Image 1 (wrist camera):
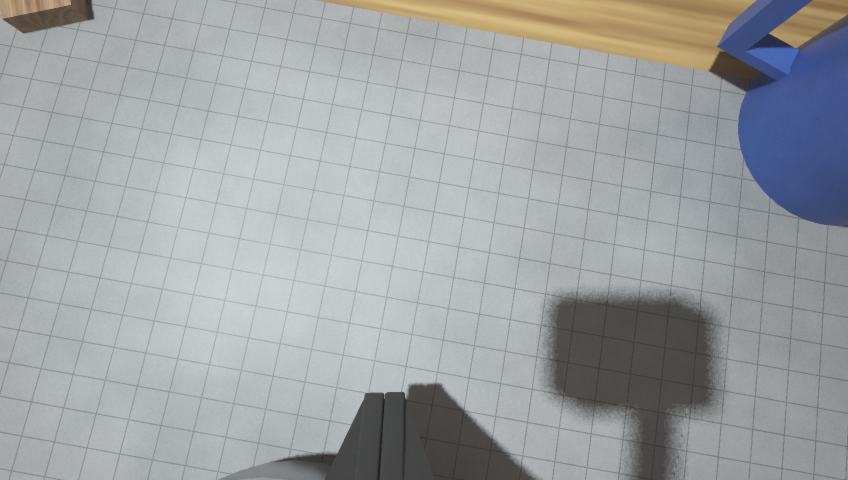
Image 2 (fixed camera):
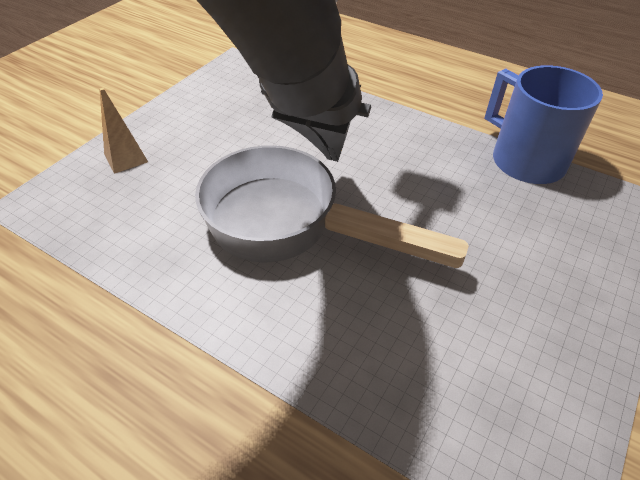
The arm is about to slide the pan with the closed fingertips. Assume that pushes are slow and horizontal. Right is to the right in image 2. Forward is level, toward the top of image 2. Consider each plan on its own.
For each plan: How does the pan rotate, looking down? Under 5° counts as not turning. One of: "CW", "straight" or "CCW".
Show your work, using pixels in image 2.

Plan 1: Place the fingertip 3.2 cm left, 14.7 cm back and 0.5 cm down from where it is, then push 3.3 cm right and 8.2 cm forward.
Center of mass: (278, 210)
Path: (301, 264) to (338, 198)
Looking along the push, its line passes 5.3 cm right of the center of mass.
Pushing on the right turns it counterclockwise.
Answer: CCW

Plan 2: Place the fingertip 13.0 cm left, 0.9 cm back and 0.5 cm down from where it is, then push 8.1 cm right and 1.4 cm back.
Center of mass: (278, 210)
Path: (209, 160) to (287, 170)
Looking along the push, its line passes 4.5 cm left of the center of mass.
Pushing on the left turns it clockwise.
Answer: CW

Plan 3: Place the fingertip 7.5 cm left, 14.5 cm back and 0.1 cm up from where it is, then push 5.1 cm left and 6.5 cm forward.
Center of mass: (278, 210)
Path: (250, 258) to (202, 204)
Looking along the push, its line passes 6.2 cm left of the center of mass.
Pushing on the left turns it clockwise.
Answer: CW

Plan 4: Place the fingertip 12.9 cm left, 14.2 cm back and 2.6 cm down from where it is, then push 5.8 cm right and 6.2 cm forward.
Center of mass: (278, 210)
Path: (192, 274) to (263, 224)
Looking along the push, its line passes 0.2 cm left of the center of mass.
That leaves almost no lever to turn it.
Answer: straight

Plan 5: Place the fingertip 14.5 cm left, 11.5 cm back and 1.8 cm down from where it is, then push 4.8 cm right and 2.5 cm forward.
Center of mass: (278, 210)
Path: (179, 245) to (234, 225)
Looking along the push, its line passes 0.1 cm right of the center of mass.
That leaves almost no lever to turn it.
Answer: straight

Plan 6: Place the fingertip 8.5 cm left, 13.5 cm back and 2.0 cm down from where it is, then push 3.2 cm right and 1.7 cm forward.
Center of mass: (278, 210)
Path: (242, 264) to (278, 250)
Looking along the push, its line passes 4.6 cm right of the center of mass.
Pushing on the right turns it counterclockwise.
Answer: CCW
